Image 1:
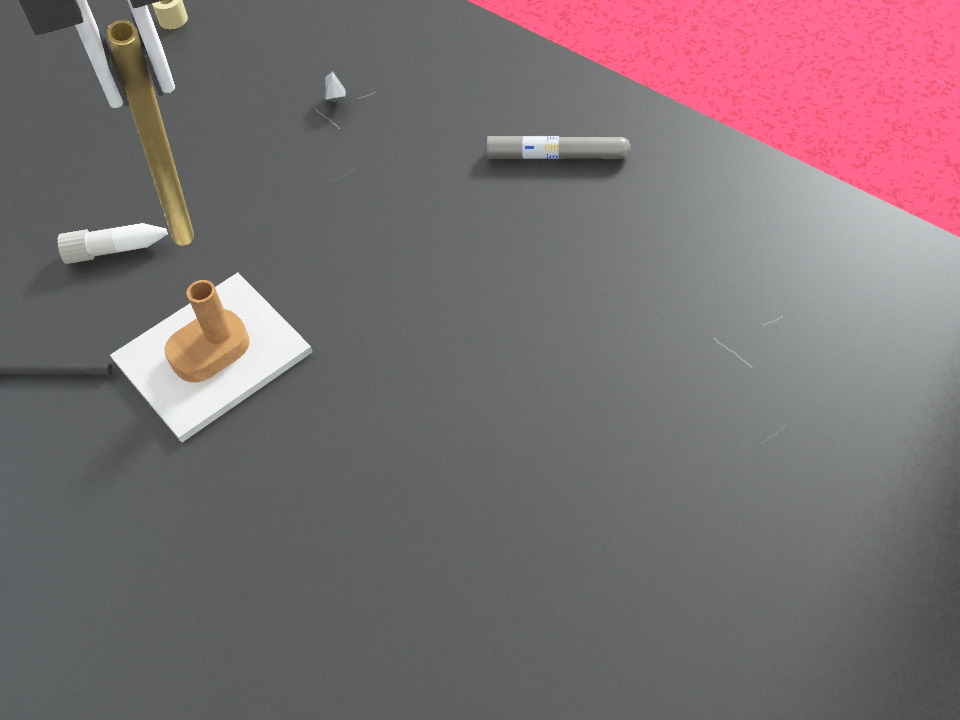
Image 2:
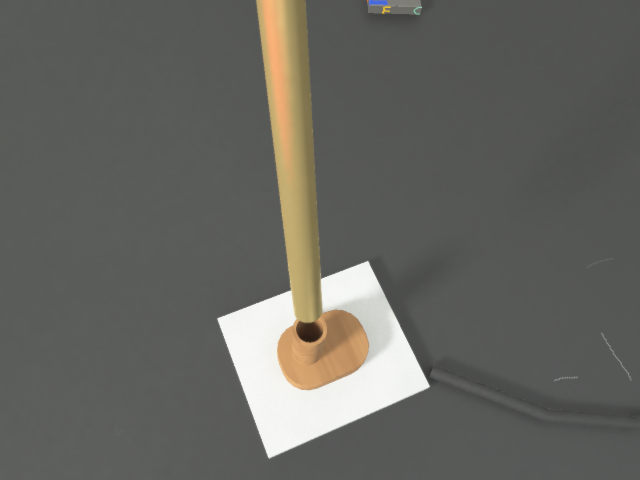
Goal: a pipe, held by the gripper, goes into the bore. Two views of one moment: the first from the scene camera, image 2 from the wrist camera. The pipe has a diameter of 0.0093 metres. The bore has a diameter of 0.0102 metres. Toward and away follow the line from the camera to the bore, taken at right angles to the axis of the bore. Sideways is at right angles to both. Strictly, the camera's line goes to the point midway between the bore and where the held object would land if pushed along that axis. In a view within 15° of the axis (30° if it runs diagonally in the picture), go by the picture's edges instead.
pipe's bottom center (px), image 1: (182, 235)
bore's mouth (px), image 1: (200, 291)
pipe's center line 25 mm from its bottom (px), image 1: (174, 207)
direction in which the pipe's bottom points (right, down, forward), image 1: [-0.11, 0.35, 0.93]
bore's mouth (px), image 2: (309, 329)
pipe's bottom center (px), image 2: (308, 310)
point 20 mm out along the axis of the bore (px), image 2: (312, 312)
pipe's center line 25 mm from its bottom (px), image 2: (303, 260)
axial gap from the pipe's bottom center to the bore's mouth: 33 mm
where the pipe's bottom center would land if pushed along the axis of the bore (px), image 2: (304, 338)
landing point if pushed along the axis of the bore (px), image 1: (203, 284)
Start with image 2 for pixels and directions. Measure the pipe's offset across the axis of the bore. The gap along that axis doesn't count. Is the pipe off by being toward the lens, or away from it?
Toward the lens, 4 mm.
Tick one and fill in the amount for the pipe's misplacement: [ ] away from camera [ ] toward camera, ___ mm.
Toward camera, 4 mm
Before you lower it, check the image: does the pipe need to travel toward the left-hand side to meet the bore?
No
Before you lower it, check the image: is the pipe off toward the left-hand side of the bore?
Yes
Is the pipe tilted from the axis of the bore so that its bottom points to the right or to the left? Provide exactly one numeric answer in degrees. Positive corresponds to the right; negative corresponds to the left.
+7
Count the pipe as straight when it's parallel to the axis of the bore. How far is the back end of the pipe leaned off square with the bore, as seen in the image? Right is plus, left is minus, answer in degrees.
-7°
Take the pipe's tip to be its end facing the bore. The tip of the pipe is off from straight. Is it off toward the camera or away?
toward
